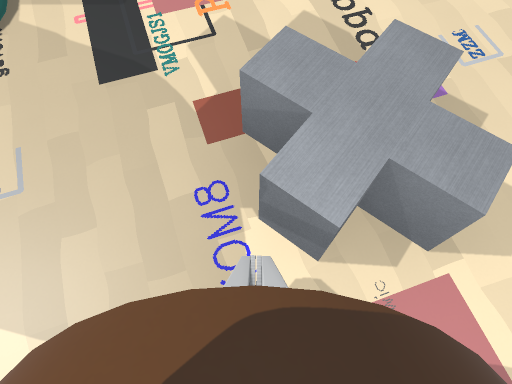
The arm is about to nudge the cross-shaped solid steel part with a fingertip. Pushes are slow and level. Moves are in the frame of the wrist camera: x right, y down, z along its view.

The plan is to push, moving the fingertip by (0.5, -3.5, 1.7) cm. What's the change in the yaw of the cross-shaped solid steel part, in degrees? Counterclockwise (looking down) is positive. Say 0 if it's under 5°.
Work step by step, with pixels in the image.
The push goes from (256, 266) to (270, 148).
In the image, it goes mostly up.
The center of mass is at (356, 138). Projected to the push's height, it's at (359, 133).
The push's line passes left of the center of mass.
Pushing up, left of the center of mass, turns it clockwise.
Answer: -20

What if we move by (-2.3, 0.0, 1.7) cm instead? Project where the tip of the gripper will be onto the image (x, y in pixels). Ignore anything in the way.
(184, 255)

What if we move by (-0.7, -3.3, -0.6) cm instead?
(227, 146)

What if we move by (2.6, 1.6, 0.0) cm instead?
(348, 323)

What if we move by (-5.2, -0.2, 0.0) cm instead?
(70, 260)
